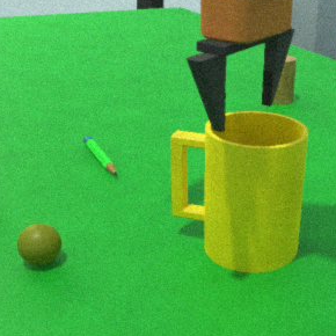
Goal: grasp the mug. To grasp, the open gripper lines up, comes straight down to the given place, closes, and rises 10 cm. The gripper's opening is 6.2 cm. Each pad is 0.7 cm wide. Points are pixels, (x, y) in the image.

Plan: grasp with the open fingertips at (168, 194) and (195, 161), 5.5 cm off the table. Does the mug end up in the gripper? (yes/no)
yes
